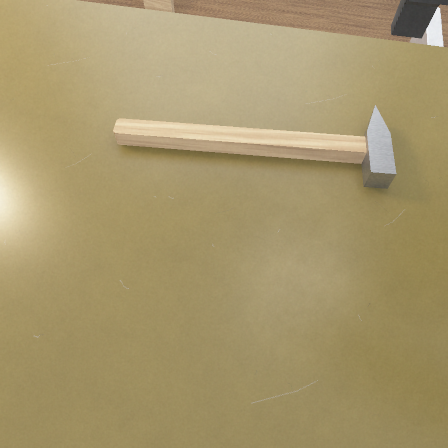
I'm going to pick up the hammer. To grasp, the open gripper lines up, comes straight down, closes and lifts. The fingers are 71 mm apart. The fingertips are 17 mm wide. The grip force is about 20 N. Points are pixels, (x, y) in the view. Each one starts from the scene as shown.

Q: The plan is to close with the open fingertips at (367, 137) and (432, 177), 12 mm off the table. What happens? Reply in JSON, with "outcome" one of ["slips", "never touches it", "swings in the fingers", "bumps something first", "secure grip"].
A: {"outcome": "bumps something first"}

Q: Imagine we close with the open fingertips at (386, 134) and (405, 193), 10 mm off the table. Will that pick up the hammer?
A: No

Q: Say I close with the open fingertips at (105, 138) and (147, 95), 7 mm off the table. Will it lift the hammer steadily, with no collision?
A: No.

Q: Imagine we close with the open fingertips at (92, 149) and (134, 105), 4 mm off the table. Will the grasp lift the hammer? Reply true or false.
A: false

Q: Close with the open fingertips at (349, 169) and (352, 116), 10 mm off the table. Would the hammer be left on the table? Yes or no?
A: No

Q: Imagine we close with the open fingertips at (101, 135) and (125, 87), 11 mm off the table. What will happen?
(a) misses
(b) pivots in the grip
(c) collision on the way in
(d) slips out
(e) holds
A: a
